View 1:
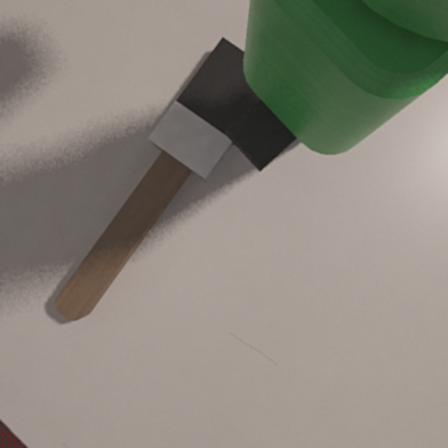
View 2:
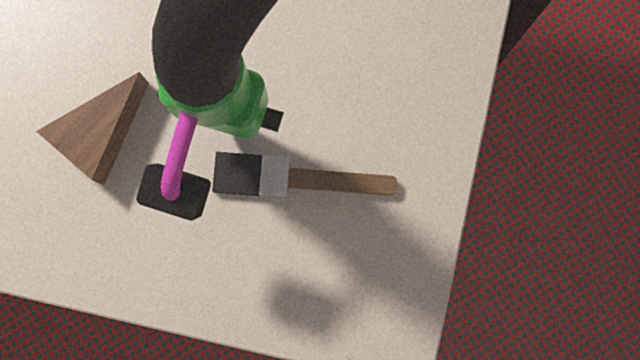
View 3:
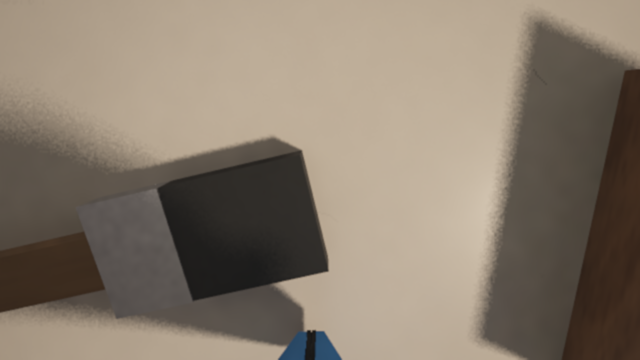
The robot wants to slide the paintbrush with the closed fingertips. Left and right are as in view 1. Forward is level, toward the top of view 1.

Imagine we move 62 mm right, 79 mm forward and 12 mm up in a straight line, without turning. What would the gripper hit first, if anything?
The triangular block
